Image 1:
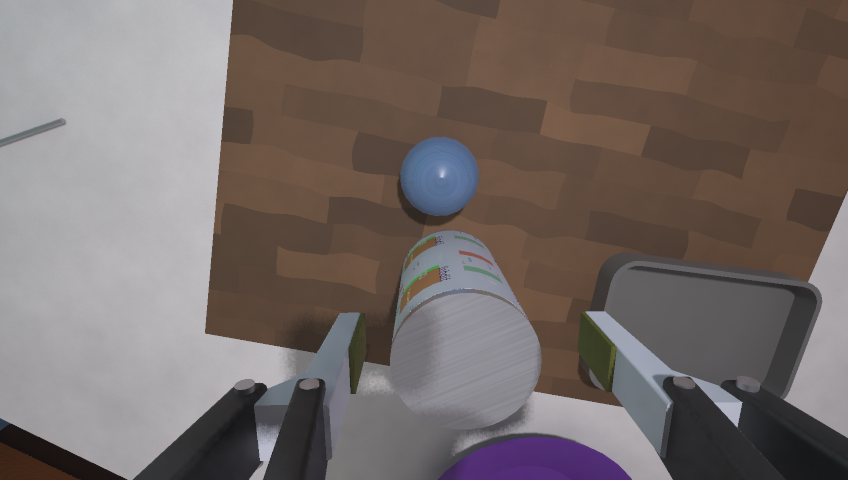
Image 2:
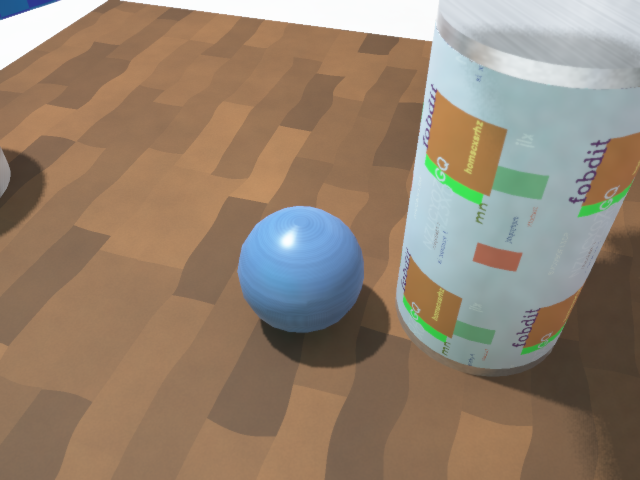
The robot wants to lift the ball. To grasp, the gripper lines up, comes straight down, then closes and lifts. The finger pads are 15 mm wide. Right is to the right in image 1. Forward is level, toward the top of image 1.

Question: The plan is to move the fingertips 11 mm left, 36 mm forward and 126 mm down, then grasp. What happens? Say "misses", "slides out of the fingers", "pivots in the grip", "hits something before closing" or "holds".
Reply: holds

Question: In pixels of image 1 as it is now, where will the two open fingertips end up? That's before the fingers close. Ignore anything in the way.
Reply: [372, 184] and [493, 184]

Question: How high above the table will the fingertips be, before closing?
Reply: 28 mm

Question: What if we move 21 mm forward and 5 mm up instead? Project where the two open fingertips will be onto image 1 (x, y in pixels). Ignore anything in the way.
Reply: [361, 280] and [589, 279]

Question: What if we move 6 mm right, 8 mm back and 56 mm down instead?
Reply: [392, 294] and [547, 293]

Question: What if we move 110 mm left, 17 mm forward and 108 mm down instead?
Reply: [197, 221] and [325, 220]

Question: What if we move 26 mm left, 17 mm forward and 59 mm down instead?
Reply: [325, 242] and [483, 241]

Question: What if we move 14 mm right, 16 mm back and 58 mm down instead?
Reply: [411, 308] and [563, 307]

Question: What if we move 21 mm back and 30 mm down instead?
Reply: [376, 346] and [549, 345]

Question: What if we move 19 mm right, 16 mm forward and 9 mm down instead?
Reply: [419, 278] and [626, 277]
